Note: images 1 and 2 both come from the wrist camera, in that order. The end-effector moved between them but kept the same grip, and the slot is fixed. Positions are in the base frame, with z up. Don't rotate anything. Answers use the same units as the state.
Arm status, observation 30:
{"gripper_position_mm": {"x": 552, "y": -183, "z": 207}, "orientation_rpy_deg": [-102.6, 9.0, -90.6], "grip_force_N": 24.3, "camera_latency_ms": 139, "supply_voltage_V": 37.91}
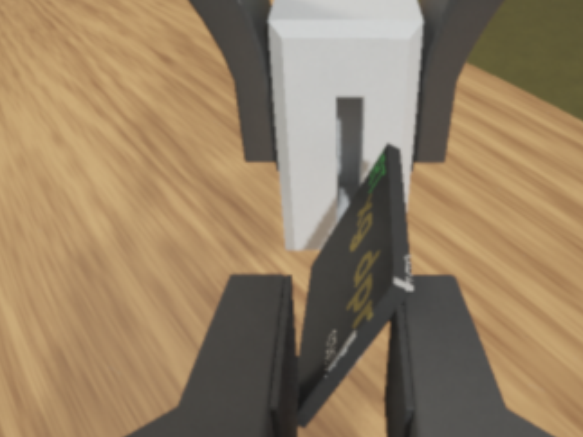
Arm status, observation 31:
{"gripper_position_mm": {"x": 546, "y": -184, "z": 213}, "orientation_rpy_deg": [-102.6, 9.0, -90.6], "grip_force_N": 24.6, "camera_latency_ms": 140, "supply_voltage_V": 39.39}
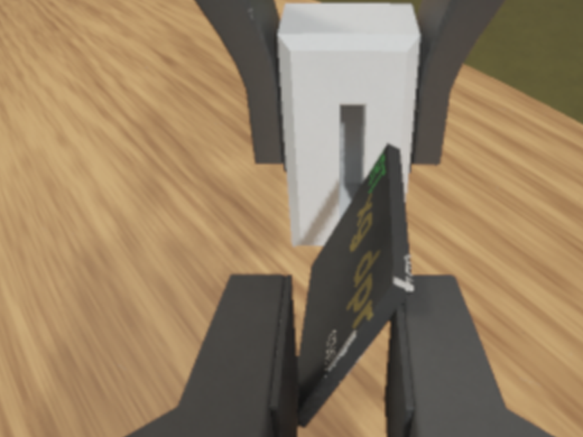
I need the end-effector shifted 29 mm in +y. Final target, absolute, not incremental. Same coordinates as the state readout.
{"x": 546, "y": -155, "z": 213}

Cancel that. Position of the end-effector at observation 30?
{"x": 552, "y": -183, "z": 207}

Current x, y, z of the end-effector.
{"x": 546, "y": -184, "z": 213}
